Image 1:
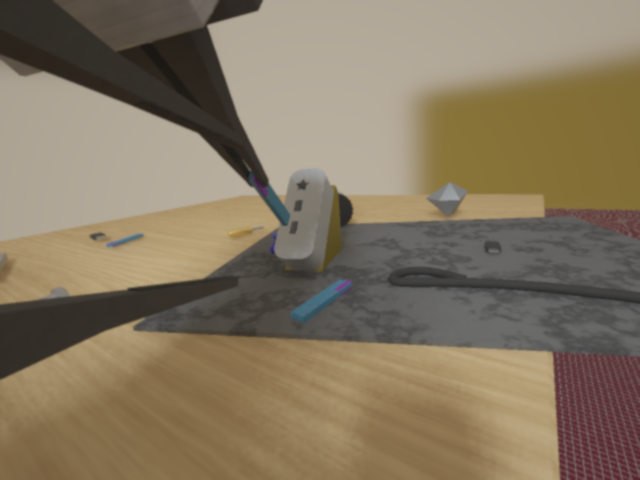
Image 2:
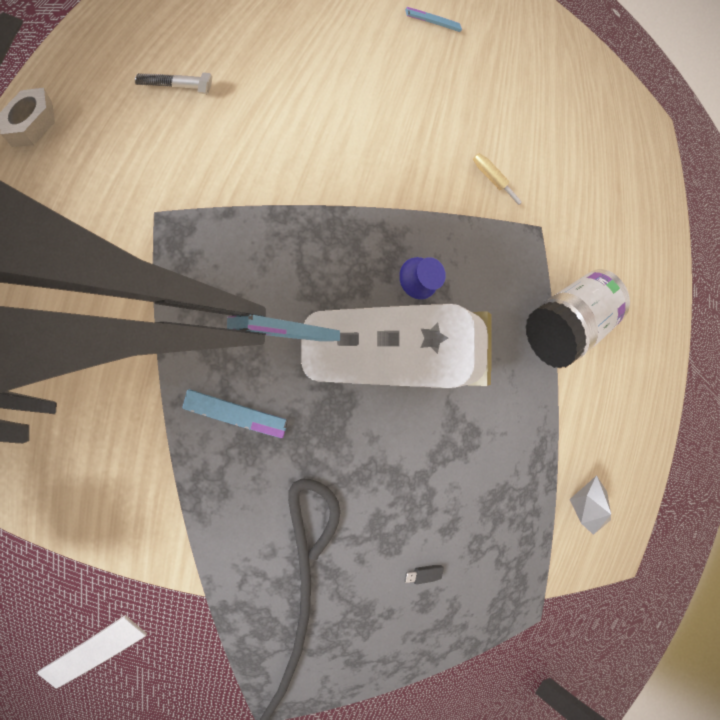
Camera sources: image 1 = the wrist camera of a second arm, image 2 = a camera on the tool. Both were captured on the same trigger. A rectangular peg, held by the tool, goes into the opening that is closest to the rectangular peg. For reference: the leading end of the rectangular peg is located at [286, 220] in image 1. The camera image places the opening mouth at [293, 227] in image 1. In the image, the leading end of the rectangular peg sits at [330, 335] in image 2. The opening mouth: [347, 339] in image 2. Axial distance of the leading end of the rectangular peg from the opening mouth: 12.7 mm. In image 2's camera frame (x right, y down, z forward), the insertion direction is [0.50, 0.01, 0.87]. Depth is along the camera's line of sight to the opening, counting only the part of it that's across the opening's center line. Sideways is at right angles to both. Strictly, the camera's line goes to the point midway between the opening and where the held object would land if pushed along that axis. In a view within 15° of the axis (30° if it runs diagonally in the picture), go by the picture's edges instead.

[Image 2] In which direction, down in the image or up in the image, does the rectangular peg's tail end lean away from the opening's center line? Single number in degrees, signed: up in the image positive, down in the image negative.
0.9

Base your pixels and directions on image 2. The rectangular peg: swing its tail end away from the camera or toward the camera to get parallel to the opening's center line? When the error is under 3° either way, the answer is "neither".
Away

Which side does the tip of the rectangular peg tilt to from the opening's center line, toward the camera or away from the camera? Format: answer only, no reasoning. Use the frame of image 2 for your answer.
Away

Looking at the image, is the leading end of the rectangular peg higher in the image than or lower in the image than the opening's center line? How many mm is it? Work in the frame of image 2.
Higher, 0.5 mm

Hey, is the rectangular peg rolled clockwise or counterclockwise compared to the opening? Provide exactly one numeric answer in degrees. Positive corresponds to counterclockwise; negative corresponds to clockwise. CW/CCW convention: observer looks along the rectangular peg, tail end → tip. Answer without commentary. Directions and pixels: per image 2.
0.0
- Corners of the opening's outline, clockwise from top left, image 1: [291, 220], [298, 220], [296, 234], [289, 234]
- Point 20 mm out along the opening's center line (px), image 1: [283, 214]
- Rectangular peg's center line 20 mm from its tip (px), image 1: [275, 204]
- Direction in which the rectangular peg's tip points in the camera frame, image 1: [0.29, 0.48, 0.83]
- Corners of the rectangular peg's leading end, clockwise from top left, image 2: [320, 331], [339, 331], [339, 340], [320, 340]
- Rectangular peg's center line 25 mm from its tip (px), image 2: [294, 330]
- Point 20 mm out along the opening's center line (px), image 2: [320, 336]
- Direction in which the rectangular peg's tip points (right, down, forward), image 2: [0.44, 0.02, 0.90]
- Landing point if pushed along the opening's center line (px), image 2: [346, 337]
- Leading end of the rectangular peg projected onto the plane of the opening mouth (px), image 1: [293, 228]

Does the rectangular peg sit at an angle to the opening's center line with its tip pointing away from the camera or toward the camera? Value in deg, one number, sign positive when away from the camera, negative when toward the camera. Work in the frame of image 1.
-3.2
